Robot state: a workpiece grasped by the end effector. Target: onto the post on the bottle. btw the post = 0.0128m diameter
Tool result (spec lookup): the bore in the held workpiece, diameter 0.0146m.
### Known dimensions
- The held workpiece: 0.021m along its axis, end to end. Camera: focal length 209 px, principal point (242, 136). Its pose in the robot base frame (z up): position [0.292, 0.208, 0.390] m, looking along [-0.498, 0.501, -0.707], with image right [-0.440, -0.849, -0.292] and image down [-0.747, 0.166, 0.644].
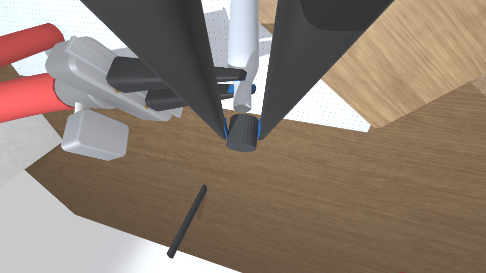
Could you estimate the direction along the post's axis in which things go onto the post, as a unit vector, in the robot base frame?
[0.53, 0.00, -0.85]
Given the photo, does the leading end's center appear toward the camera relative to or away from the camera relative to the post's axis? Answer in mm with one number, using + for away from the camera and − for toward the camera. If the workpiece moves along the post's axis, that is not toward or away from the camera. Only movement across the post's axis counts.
2.8
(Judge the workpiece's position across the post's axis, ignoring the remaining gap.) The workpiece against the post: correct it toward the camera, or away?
toward the camera
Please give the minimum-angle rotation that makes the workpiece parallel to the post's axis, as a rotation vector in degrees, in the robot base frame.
[4, -3, 2]
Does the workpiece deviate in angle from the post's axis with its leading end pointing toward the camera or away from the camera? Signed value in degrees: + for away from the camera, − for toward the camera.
0
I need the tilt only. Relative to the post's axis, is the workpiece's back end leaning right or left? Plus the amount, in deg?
Left, 6°
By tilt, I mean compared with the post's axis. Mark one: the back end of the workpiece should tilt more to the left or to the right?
right
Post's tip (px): (242, 108)
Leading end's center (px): (244, 120)
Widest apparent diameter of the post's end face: 18 px
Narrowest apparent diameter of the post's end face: 8 px
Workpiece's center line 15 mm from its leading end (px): (242, 139)
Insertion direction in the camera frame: [0.02, -0.94, 0.34]
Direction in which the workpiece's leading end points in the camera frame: [0.11, -0.93, 0.34]
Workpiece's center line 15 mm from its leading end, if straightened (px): (244, 140)
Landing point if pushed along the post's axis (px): (244, 110)
